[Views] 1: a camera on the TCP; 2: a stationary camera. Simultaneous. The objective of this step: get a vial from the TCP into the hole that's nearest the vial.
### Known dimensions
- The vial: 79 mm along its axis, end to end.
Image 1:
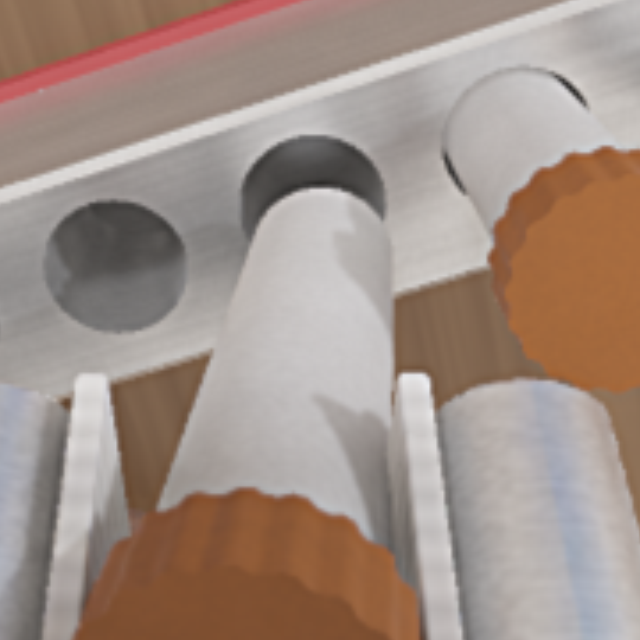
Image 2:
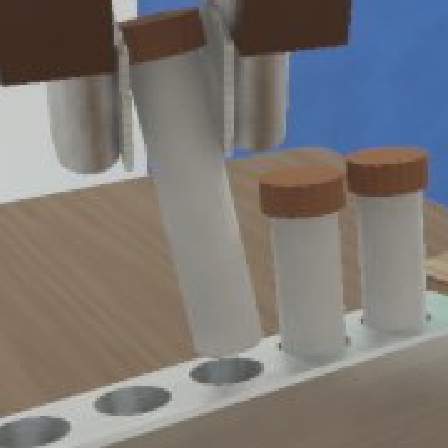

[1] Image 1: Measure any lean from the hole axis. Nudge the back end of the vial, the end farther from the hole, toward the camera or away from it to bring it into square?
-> Away from it

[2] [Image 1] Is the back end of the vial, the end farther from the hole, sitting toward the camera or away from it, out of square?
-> Toward the camera

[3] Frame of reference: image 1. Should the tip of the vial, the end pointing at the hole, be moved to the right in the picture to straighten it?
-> No

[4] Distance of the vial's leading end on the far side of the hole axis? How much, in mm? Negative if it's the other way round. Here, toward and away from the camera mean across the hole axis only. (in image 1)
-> 3.4

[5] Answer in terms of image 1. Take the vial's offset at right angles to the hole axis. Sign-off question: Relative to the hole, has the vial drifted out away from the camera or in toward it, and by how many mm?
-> Out away from the camera, 3.4 mm
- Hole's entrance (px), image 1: [312, 205]
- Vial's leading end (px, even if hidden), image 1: [322, 252]
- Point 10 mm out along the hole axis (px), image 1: [316, 235]
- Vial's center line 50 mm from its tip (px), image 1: [285, 463]
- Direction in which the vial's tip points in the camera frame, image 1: [0.12, -0.30, 0.95]
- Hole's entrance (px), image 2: [226, 371]
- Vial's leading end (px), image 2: [230, 346]
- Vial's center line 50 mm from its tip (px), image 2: [182, 145]
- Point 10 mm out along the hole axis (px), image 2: [222, 333]
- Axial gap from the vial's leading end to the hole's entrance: 7.5 mm
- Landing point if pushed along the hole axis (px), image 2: [233, 374]
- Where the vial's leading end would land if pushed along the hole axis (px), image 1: [319, 229]
